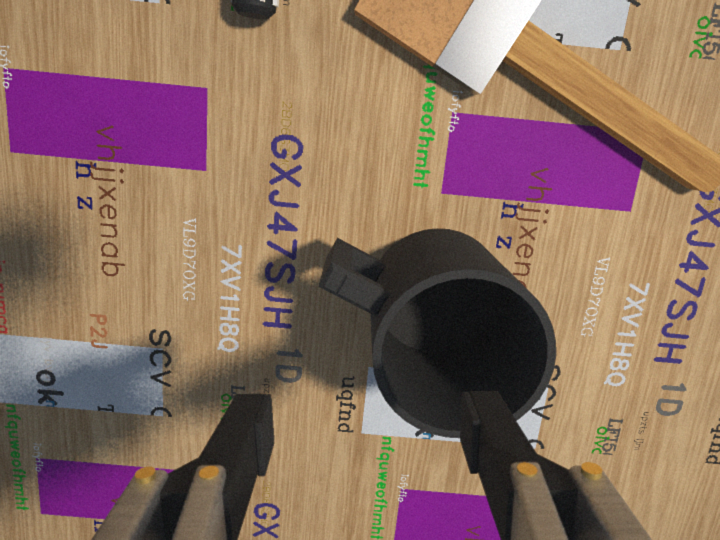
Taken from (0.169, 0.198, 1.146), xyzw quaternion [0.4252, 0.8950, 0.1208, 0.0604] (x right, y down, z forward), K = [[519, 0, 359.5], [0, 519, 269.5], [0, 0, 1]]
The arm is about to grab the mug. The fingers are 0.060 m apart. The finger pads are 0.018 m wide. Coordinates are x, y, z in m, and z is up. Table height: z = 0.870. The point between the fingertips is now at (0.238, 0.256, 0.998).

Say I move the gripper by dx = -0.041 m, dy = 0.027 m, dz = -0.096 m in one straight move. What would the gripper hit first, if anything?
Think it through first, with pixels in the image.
Path of the gripper's tip: (366, 417) to (460, 285)
Height above the table: 0.128 m to 0.033 m
After 0.061 m, a finger hits the mug at (539, 316).
Answer: The mug

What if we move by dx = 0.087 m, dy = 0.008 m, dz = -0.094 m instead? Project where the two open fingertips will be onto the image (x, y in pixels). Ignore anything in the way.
(216, 442) and (329, 441)

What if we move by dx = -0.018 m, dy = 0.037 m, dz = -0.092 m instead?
(386, 334) and (507, 333)

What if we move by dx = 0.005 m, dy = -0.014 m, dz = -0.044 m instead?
(256, 347) and (406, 345)

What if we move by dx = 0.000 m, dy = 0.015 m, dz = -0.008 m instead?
(313, 430) and (490, 428)

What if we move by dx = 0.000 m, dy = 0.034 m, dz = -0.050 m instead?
(357, 399) and (499, 398)

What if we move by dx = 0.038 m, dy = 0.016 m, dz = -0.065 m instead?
(276, 418) and (405, 417)
